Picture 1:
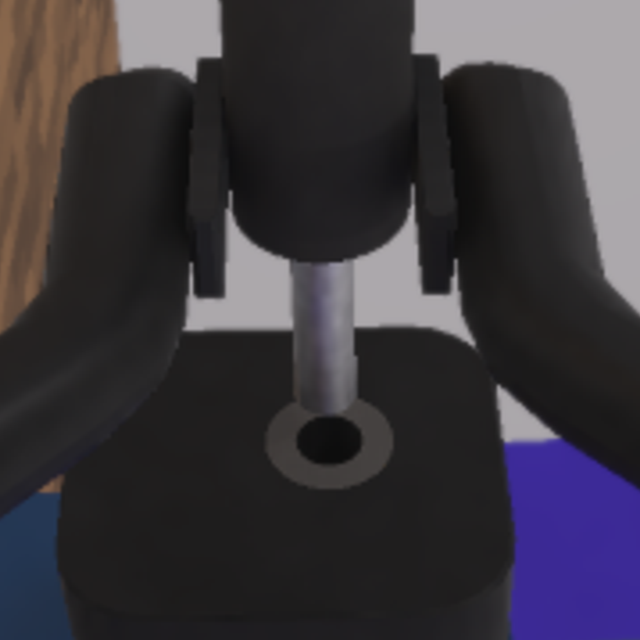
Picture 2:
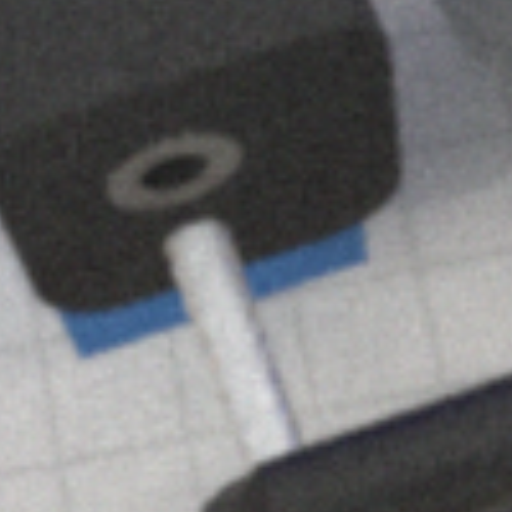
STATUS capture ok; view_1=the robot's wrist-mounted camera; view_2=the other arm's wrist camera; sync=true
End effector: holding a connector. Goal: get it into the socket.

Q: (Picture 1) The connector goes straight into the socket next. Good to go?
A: Yes. It's lined up and straight, so push it straight in.
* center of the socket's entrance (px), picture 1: (329, 440)
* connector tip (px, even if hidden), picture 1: (325, 399)
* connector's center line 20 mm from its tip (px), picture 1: (320, 176)
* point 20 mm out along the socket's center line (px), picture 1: (322, 229)
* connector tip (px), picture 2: (193, 231)
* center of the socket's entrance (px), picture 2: (174, 171)
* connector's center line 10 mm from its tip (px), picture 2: (244, 371)
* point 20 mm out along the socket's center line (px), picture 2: (277, 454)
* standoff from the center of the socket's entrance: 0.4 cm
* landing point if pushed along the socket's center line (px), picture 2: (172, 173)
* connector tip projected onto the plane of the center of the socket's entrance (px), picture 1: (327, 439)
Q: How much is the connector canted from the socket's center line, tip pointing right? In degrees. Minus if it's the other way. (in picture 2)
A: 0
